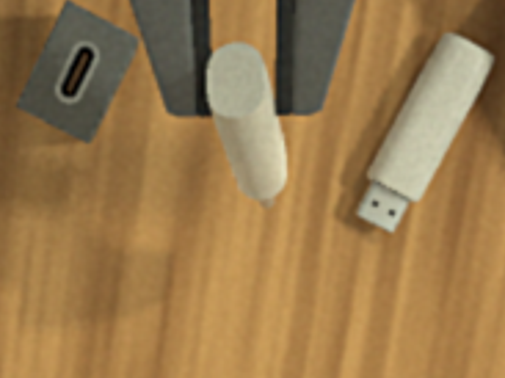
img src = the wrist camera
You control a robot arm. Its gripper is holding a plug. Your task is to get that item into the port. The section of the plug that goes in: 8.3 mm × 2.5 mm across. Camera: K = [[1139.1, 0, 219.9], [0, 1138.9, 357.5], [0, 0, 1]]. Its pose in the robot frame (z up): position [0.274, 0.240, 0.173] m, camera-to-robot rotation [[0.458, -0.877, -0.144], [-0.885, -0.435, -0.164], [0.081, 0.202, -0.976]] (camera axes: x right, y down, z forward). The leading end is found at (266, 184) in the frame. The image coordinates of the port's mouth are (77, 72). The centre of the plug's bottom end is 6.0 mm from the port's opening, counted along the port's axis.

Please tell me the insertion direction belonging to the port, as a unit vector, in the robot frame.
[0.00, 0.00, -1.00]
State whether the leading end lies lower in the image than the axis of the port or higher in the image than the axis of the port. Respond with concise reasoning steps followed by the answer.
Leading end at (266, 184), port at (77, 72)
Gap along the axis ≈ 6.0 mm
Pushed straight in, it lands at (262, 182)
Its miss has a component of 110.0 px toward the bottom of the picture
Scale that way ≈ 6.36 px/mm
Offset = 110.0 / 6.36 = 17.3 mm
Answer: Lower
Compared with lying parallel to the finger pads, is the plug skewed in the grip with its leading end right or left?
Right
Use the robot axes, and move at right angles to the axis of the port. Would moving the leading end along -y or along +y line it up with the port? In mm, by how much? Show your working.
Move right ≈ -29.5 mm, along [0.46, -0.89, 0.00]
Move toward the bottom of the picture ≈ -17.3 mm, along [-0.89, -0.46, 0.00]
y: -29.5 × -0.89 + -17.3 × -0.46 = 34.2 mm
Answer: 34.2 mm +y
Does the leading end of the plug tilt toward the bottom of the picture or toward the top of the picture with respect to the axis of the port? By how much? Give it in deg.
24° down
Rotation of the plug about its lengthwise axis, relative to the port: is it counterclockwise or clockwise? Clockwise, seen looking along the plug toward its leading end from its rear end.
Counterclockwise
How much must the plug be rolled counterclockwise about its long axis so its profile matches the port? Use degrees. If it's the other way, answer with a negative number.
-29
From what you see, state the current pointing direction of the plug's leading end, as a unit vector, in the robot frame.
[-0.26, -0.39, -0.88]
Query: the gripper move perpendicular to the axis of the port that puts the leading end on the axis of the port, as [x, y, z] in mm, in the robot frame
[1.8, 34.1, 0.0]
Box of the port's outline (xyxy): [60, 46, 94, 98]
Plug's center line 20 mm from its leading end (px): (251, 132)
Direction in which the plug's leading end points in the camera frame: [0.15, 0.22, 0.96]
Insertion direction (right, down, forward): [-0.08, -0.20, 0.98]
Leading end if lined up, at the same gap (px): (75, 70)
